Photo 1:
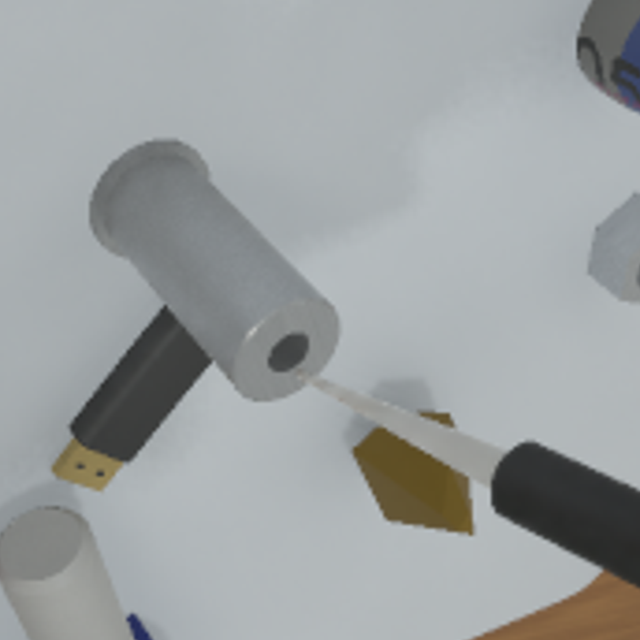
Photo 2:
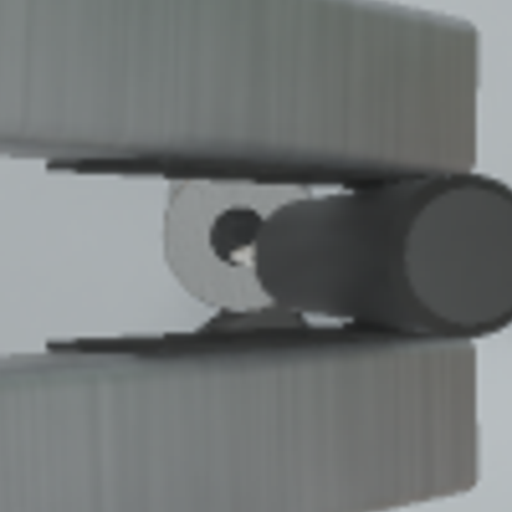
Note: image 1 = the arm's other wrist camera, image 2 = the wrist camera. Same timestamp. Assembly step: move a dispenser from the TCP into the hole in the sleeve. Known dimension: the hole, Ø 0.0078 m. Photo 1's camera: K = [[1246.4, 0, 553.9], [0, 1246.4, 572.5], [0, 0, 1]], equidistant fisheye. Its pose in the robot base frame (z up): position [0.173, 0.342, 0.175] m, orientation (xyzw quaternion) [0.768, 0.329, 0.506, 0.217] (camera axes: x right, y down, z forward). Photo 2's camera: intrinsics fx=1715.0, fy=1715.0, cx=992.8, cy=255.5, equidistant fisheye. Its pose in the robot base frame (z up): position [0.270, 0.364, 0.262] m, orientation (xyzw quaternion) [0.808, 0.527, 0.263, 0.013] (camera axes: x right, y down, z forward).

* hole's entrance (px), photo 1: [289, 352]
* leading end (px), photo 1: [298, 373]
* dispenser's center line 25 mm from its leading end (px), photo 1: [402, 423]
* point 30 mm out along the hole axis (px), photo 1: [397, 471]
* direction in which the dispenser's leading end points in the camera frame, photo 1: [-0.73, -0.39, 0.55]
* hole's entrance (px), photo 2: [239, 236]
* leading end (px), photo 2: [236, 255]
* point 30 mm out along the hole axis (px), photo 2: [242, 316]
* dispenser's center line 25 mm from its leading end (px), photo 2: [268, 255]
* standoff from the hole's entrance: 3.5 mm
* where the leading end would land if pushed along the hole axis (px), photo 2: [236, 247]
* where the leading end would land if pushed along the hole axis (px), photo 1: [287, 360]

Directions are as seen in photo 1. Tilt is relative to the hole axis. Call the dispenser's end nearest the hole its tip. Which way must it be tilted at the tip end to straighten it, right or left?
right

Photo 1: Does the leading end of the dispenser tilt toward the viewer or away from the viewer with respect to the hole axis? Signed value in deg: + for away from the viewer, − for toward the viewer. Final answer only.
12.4
